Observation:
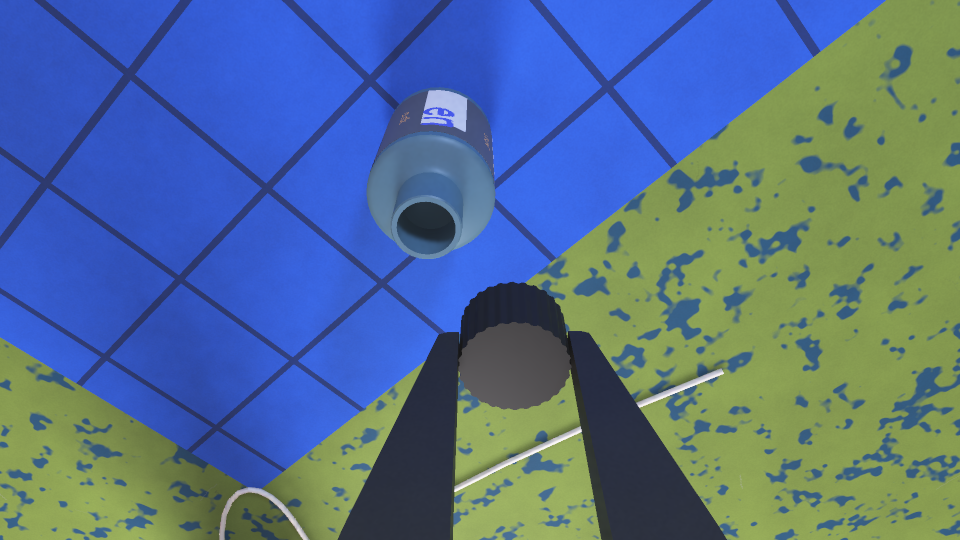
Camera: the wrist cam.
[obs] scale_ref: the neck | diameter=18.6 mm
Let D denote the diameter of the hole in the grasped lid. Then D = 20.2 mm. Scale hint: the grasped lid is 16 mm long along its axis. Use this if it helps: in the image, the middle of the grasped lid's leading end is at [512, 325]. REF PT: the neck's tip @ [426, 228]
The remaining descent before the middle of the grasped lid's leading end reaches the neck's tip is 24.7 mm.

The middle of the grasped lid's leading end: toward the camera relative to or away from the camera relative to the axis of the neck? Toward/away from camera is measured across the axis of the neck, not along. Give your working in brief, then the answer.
Leading end at [512, 325], neck at [426, 228]
Gap along the axis ≈ 24.7 mm
Pushed straight on, it lands at [508, 272]
Its miss has a component of 41.2 px away from the camera
Scale that way ≈ 3.31 px/mm
Offset = 41.2 / 3.31 = 12.4 mm
Answer: Away
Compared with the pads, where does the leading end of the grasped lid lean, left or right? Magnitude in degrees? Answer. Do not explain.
Right, 1°
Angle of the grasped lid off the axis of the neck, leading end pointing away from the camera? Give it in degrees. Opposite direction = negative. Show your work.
Leading end at [512, 325]
10 mm back along its center line: [513, 351]
If it were straight, that would be at [514, 351]
The difference has a component of 0.4 px away from the camera
At about 3.58 px/mm, that's 0.4 / 3.58 = 0.1 mm
Its rear end leans asin(0.1 / 10) = 1° that way, so its leading end points toward the camera
Answer: -1
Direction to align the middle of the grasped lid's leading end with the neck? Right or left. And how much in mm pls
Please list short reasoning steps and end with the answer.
Leading end at [512, 325], neck at [426, 228]
Gap along the axis ≈ 24.7 mm
Pushed straight on, it lands at [508, 272]
Its miss has a component of 83.1 px right
Scale that way ≈ 3.78 px/mm
Offset = 83.1 / 3.78 = 22.0 mm
Answer: Left, 22.0 mm
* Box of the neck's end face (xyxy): [390, 195, 462, 259]
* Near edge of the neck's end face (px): [425, 195]
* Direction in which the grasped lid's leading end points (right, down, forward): [0.02, -0.52, 0.85]
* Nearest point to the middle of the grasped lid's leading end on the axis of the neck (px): [418, 278]
